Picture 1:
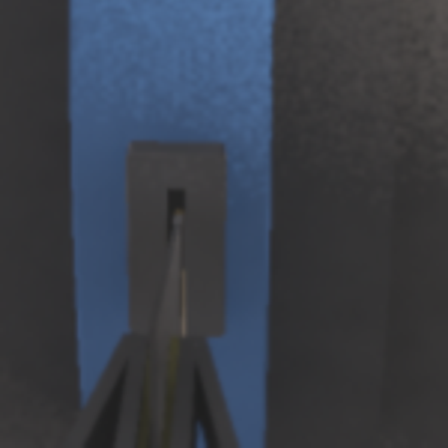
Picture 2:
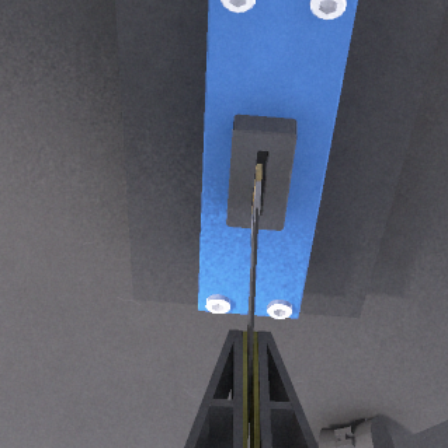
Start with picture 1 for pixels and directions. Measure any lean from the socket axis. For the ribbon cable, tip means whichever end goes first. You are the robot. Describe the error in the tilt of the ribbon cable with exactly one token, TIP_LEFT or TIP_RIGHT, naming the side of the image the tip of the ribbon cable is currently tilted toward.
TIP_RIGHT
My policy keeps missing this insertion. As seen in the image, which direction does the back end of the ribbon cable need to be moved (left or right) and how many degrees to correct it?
Right, 2 degrees
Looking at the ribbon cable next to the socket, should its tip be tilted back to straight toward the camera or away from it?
Its tip should be tilted back toward the camera.
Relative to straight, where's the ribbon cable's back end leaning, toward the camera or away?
It's leaning toward the camera.
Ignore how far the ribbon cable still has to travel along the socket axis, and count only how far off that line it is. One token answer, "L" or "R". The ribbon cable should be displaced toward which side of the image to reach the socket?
L
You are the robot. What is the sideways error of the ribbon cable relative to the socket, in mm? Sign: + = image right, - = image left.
+0.7 mm
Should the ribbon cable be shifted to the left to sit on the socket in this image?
Yes
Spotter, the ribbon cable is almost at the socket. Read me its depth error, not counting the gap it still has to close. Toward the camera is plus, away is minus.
-2.2 mm
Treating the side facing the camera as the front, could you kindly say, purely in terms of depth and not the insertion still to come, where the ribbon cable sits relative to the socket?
Behind it
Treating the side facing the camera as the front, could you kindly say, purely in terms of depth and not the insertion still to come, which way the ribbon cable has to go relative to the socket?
Toward the front
